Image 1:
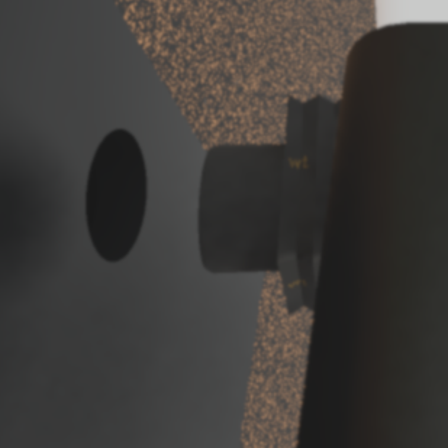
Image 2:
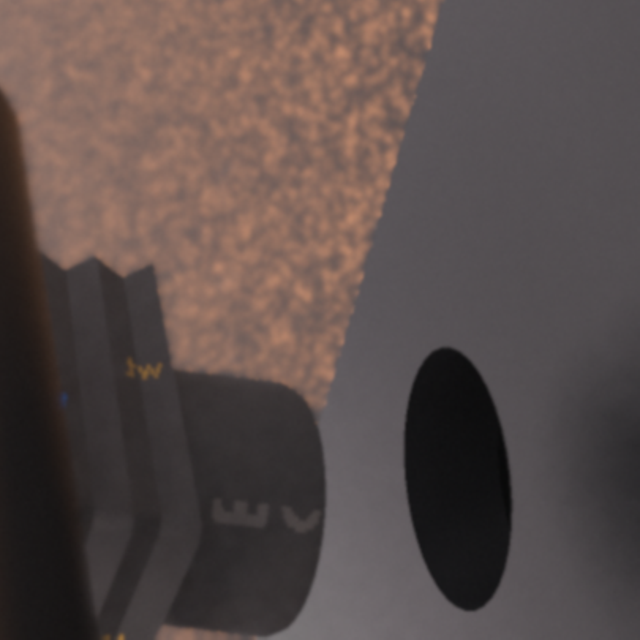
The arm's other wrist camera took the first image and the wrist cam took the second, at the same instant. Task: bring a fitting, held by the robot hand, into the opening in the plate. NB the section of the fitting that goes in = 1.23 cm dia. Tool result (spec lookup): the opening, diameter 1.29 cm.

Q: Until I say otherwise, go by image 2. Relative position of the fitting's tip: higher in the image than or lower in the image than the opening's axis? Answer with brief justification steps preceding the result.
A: Tip at (279, 508), opening at (453, 477)
Gap along the axis ≈ 9.1 mm
Pushed straight in, it lands at (464, 504)
Its miss has a component of 27.2 px down in the image
Scale that way ≈ 20.87 px/mm
Offset = 27.2 / 20.87 = 1.3 mm
Final answer: Lower
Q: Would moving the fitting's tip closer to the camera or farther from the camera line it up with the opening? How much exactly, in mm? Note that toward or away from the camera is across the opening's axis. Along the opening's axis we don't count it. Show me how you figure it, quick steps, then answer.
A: Image 2: tip at (279, 508), opening at (453, 477)
Image 1: tip at (210, 208), opening at (119, 194)
Let g be the gap along the axis, d the offset away from image 2's camera, and s the offset downward in image 2
s ≈ 1.3 mm
In image 2 it looks 8.0 mm out along the axis: 0.93 g + 0.38 d = 8.0
In image 1 it looks 1.4 mm across the axis (down is positive): -0.91 d + 0.42 s = 1.4
Solving: g = 9.0 mm, d = -0.9 mm
Final answer: 0.9 mm farther
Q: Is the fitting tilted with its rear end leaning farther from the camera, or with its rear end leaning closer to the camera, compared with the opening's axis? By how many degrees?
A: 4° closer
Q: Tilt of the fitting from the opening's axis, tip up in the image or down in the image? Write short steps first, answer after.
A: Tip at (279, 508)
10 mm back along its center line: (77, 484)
If it were straight, that would be at (73, 513)
The difference has a component of 28.9 px up in the image
At about 21.18 px/mm, that's 28.9 / 21.18 = 1.4 mm
Its rear end leans asin(1.4 / 10) = 8° that way, so its tip points down in the image
Final answer: Down
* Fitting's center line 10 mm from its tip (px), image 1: (317, 205)
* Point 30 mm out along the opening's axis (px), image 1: (429, 189)
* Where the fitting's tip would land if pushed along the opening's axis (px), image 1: (114, 209)
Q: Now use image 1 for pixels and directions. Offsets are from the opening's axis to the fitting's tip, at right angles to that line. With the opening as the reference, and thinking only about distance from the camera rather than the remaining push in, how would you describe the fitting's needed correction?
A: Further from the camera
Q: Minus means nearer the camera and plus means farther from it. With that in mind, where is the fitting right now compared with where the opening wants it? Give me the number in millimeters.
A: -0.8 mm
